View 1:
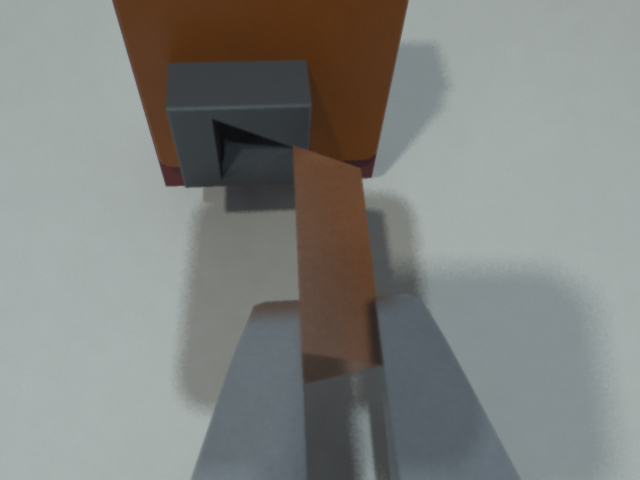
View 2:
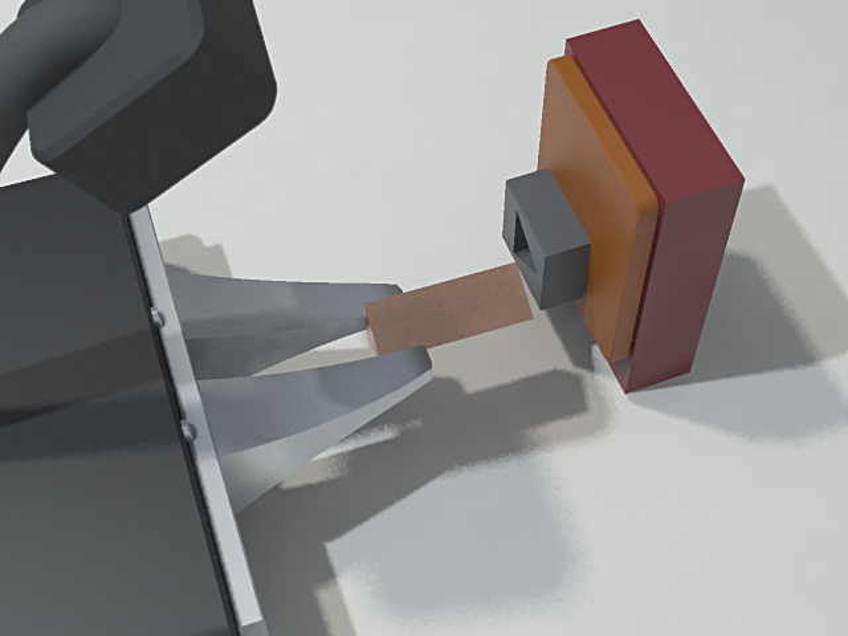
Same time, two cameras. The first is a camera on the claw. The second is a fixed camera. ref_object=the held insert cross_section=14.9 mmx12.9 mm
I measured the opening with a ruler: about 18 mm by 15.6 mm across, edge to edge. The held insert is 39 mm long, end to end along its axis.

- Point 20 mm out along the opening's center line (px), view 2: [449, 268]
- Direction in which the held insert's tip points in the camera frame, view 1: [-0.06, -0.85, 0.52]
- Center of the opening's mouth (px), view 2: [522, 246]
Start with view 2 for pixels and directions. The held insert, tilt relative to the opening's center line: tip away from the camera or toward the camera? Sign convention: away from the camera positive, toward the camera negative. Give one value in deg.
-1
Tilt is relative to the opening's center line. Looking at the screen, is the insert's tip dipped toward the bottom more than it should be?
Yes
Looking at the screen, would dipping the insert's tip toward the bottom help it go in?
No
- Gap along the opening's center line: 6.2 mm
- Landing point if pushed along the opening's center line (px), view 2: [544, 285]
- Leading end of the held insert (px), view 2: [521, 293]
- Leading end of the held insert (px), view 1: [316, 170]
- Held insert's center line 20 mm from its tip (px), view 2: [445, 314]
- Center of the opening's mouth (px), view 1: [243, 150]
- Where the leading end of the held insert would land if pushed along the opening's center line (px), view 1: [313, 145]
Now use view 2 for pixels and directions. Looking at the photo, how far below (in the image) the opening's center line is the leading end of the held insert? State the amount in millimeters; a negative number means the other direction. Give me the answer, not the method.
11.2
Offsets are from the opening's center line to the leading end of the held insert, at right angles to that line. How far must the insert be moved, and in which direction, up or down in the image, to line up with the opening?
11.2 mm up
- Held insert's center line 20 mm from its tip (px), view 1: [322, 260]
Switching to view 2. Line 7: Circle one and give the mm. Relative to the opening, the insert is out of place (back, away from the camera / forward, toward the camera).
Forward, toward the camera, 8.2 mm
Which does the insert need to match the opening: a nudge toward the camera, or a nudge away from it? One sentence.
It needs a nudge away from the camera.
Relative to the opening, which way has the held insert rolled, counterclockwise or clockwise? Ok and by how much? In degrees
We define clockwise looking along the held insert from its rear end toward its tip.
3 deg counterclockwise
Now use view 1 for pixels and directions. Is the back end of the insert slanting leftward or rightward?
It slants leftward.
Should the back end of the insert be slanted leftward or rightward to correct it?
It should be slanted rightward.
